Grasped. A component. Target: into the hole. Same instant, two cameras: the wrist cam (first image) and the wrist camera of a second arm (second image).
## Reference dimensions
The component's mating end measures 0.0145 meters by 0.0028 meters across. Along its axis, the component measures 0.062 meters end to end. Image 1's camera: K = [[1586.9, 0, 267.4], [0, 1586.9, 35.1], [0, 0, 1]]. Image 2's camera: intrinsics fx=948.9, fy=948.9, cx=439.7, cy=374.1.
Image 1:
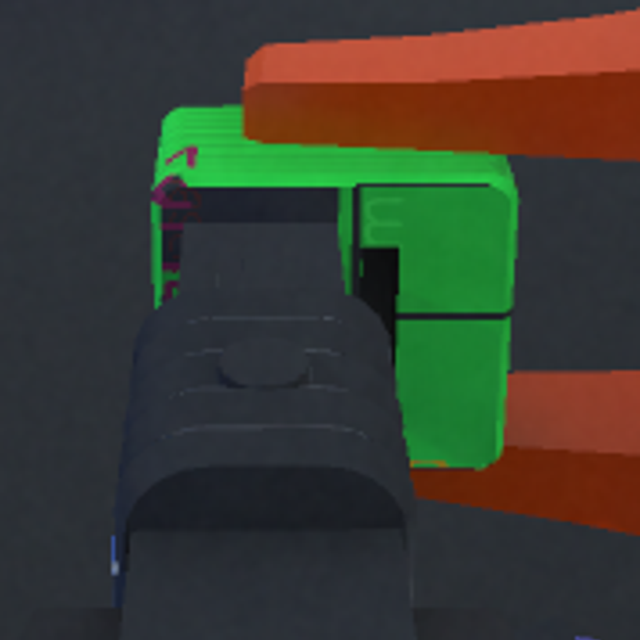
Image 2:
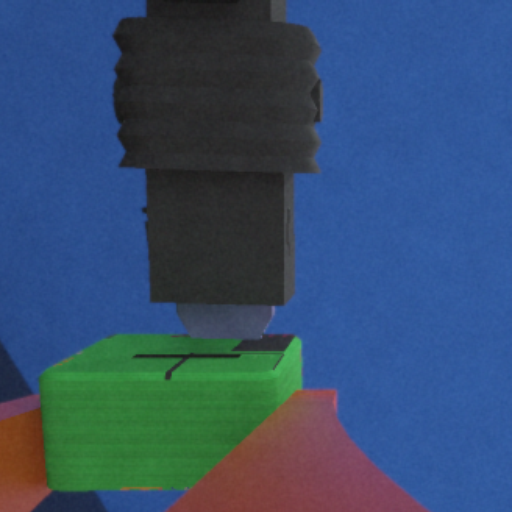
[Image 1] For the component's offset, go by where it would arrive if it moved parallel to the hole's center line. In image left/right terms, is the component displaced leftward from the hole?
Yes
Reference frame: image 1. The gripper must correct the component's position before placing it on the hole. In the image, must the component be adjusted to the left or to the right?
To the right
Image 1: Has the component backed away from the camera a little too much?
No
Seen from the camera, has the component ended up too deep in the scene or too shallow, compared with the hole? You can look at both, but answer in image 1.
Too shallow
